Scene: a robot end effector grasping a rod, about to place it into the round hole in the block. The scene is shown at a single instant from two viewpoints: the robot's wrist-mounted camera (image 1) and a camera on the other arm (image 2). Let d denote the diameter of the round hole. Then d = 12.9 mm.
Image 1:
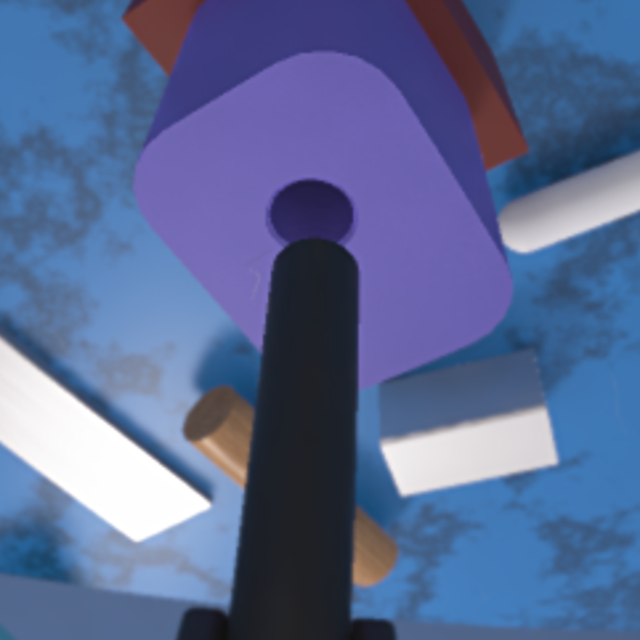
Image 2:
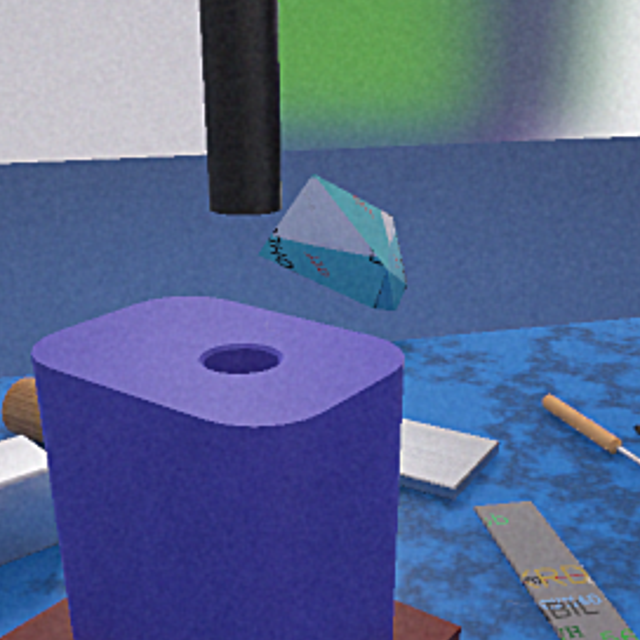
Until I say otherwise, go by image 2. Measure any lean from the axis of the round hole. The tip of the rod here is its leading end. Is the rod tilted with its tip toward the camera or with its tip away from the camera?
It's tilted 3° with its tip toward the camera.
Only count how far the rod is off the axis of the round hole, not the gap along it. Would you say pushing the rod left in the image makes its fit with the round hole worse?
No
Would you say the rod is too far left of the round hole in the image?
No
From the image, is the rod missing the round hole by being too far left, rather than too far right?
No
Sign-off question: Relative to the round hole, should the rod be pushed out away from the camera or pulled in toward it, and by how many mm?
Out away from the camera, 9.9 mm
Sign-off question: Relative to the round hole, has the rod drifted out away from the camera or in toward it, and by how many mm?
In toward the camera, 9.9 mm
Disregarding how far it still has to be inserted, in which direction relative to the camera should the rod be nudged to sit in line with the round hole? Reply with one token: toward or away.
away
